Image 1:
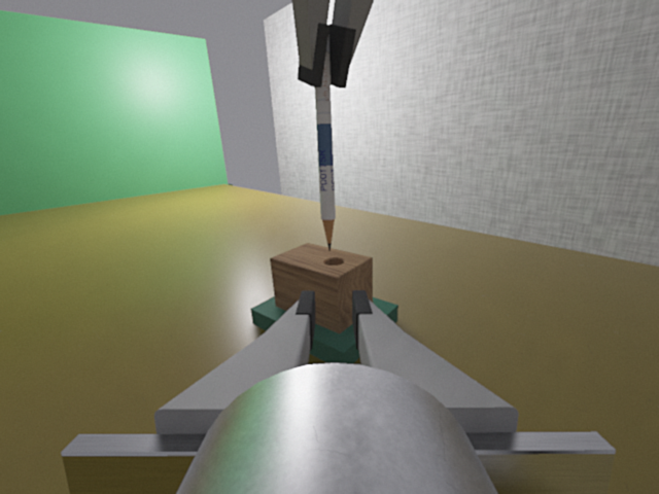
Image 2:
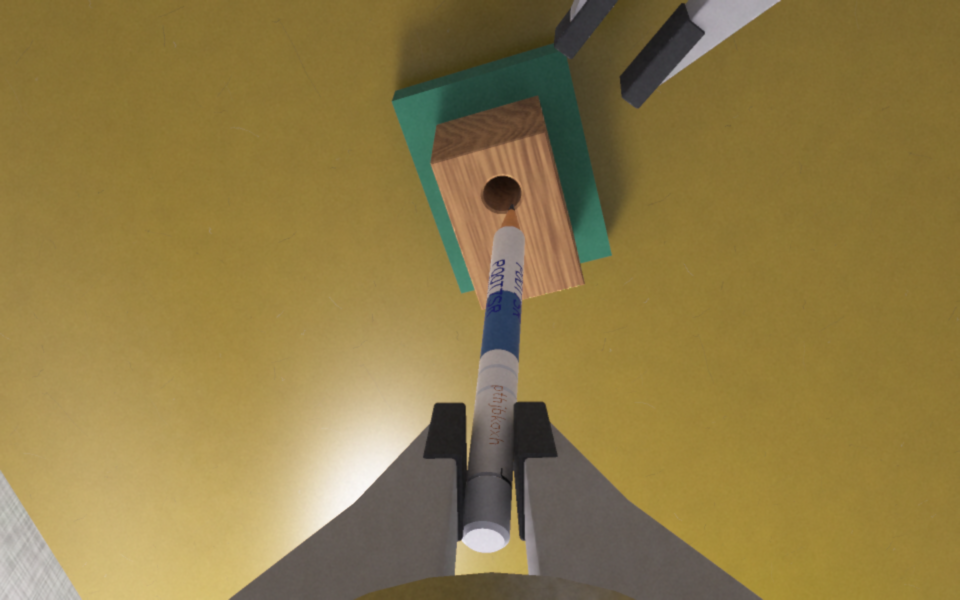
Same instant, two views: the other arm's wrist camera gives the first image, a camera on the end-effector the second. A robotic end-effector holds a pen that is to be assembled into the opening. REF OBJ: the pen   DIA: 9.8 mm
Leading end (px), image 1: (329, 250)
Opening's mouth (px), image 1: (334, 261)
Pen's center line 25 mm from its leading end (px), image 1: (328, 212)
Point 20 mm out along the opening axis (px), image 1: (332, 233)
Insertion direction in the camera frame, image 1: [0.05, 0.94, 0.33]
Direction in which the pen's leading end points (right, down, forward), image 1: [0.04, 0.97, 0.22]
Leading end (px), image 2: (512, 205)
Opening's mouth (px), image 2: (502, 194)
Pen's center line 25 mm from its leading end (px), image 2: (508, 246)
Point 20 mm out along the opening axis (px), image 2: (503, 220)
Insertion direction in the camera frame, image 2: [0.00, -0.53, 0.85]
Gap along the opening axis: 8.4 mm
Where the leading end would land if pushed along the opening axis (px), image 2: (511, 195)
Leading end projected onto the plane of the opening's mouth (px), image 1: (330, 262)

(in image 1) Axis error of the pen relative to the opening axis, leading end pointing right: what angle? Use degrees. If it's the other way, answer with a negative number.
-1

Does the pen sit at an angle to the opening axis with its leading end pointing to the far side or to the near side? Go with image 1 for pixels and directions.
Near side

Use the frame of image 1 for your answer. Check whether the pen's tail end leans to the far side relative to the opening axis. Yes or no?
Yes

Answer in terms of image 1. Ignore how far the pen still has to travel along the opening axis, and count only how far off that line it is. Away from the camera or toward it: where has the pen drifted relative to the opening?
Toward it
